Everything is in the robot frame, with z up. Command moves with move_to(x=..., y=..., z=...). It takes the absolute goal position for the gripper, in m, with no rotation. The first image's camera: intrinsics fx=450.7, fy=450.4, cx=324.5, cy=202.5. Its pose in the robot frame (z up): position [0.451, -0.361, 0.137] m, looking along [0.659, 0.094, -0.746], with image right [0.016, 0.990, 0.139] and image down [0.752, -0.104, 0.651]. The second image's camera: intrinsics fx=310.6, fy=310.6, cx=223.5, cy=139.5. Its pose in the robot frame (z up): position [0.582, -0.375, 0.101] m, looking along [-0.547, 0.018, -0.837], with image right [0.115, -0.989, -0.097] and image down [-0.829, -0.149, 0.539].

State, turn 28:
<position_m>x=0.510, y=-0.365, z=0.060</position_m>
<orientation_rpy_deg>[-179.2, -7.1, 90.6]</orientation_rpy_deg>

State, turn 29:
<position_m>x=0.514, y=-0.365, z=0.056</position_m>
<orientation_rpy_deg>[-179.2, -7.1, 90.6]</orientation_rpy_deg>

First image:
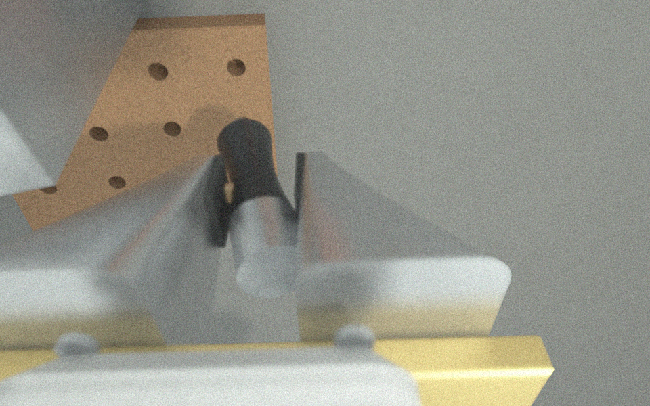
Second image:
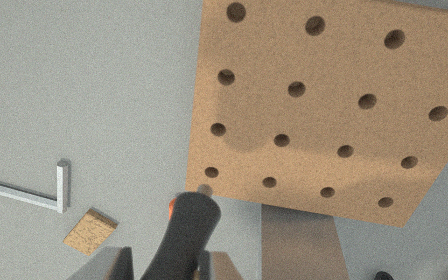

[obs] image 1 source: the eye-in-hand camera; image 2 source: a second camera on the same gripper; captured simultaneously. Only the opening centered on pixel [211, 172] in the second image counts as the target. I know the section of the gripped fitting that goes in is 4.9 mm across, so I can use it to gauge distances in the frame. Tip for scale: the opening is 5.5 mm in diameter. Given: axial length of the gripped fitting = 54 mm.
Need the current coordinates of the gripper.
x=0.514, y=-0.365, z=0.056
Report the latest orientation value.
[-179.2, -7.1, 90.6]
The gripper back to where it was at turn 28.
move_to(x=0.510, y=-0.365, z=0.060)
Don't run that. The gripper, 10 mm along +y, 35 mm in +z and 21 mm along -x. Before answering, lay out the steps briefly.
Now at x=0.514, y=-0.365, z=0.056
Move by x=-0.021, y=0.010, z=0.035
x: 0.514 - 0.021 = 0.493
y: -0.365 + 0.010 = -0.355
z: 0.056 + 0.035 = 0.091
Final answer: move_to(x=0.493, y=-0.355, z=0.091)
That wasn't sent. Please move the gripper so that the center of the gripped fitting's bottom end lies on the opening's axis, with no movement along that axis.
move_to(x=0.506, y=-0.365, z=0.056)
